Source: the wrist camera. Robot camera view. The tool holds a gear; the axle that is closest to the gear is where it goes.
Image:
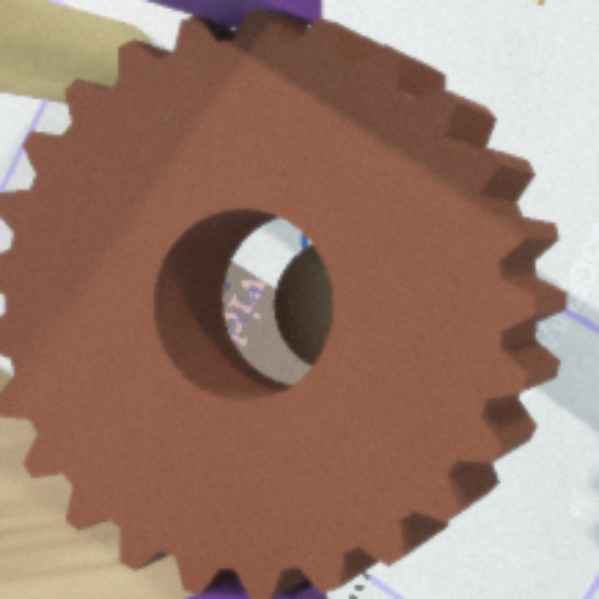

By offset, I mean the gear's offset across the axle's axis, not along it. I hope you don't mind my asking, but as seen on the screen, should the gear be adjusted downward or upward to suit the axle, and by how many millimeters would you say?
Downward, 1 mm

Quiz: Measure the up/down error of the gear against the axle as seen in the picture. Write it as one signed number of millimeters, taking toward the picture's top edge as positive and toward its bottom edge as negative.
+1 mm

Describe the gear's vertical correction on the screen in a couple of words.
Move it down

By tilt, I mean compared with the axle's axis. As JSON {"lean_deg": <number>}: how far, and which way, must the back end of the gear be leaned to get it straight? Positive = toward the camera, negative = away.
{"lean_deg": -4}

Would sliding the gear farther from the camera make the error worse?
Yes

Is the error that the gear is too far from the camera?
Yes
